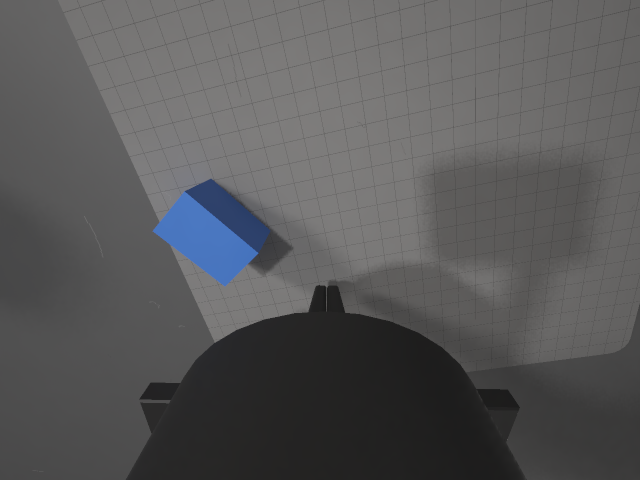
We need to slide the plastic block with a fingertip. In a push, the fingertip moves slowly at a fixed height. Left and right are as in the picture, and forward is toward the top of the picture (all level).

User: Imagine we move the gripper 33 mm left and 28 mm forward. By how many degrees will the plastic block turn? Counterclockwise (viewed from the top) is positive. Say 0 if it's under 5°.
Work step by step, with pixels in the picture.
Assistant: The push goes from (326, 290) to (253, 236).
In the picture, it goes mostly left.
The center of mass is at (217, 230).
The push's line passes above the center of mass.
Pushing left, above the center of mass, turns it counterclockwise.
Answer: 14
